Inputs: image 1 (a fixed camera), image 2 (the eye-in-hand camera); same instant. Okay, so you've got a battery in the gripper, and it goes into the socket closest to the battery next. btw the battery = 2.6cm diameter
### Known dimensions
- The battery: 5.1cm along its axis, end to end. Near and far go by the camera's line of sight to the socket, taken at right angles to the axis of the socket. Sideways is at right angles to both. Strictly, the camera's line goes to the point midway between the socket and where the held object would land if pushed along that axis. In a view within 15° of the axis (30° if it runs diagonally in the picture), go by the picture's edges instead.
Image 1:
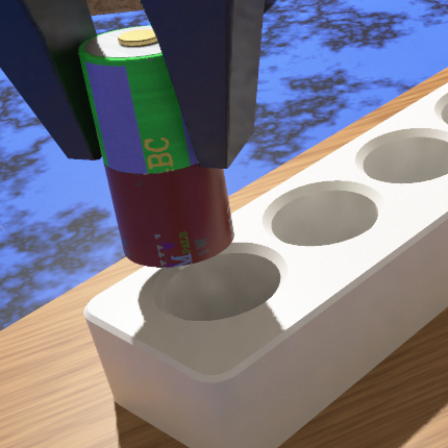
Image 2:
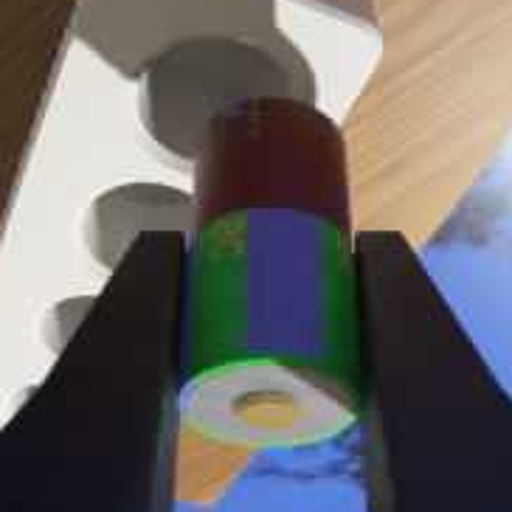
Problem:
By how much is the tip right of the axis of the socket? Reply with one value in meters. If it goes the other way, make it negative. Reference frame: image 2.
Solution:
0.010
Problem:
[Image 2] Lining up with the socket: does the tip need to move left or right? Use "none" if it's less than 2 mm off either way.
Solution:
Left
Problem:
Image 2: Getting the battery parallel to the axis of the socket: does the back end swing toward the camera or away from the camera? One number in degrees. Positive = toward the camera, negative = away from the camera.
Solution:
6
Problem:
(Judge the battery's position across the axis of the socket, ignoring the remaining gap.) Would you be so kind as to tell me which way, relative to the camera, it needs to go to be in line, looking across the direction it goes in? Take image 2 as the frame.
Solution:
Toward the camera
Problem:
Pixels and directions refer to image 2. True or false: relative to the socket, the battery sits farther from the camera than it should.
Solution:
True
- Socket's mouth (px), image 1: [220, 279]
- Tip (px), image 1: [180, 242]
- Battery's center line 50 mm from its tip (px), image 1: [140, 40]
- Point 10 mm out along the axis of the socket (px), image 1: [211, 245]
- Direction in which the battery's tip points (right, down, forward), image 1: [0.03, 0.88, 0.48]
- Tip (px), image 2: [270, 150]
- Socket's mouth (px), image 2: [214, 110]
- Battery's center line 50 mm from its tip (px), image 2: [269, 408]
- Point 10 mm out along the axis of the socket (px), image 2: [212, 146]
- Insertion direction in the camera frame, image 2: [0.00, -0.70, 0.72]
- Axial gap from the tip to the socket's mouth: 0.008 m
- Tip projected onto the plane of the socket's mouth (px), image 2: [270, 122]
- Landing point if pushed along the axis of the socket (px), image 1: [187, 269]
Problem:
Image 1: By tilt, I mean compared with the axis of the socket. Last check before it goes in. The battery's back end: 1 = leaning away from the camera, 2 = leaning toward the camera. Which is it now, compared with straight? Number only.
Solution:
1
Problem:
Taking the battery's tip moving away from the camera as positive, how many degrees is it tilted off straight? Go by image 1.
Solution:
-5°
